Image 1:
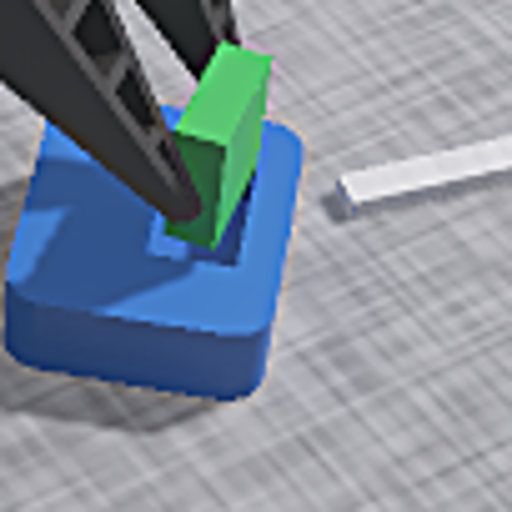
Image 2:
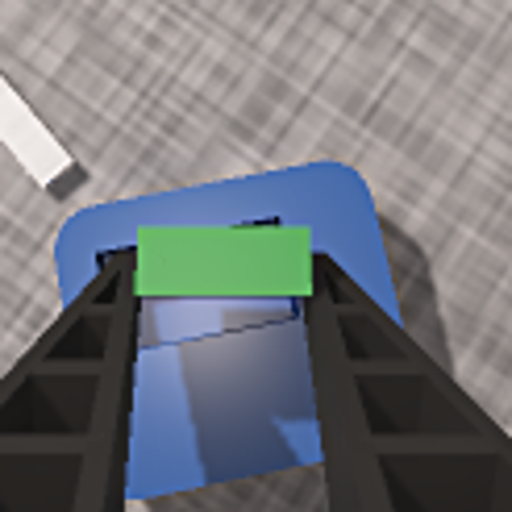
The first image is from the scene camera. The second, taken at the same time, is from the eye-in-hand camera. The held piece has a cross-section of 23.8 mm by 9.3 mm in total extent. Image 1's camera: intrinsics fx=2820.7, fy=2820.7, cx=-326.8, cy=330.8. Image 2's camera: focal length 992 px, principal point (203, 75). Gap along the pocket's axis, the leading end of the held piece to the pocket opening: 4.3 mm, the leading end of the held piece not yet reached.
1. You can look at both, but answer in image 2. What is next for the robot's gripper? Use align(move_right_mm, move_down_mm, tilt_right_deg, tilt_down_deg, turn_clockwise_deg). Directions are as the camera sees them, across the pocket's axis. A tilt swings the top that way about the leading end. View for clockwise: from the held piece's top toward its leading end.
align(-3.6, 2.6, 0, 0, -11)
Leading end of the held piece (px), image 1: (210, 198)
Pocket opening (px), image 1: (201, 197)
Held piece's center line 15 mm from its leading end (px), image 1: (218, 137)
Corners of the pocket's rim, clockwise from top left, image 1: (168, 131), (261, 145), (236, 267), (140, 252)
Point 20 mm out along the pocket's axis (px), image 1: (211, 117)
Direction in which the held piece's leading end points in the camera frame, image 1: [0.06, 0.66, 0.75]
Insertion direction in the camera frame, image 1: [0.05, 0.67, 0.74]
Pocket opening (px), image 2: (197, 285)
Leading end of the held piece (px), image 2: (219, 268)
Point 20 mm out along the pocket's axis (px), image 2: (196, 281)
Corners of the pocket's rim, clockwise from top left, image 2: (94, 252), (279, 216), (301, 318), (112, 356)
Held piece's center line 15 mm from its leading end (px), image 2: (221, 264)
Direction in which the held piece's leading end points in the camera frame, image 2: [-0.01, 0.23, 0.97]
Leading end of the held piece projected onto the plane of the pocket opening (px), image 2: (219, 269)
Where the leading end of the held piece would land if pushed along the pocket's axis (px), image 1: (208, 215)
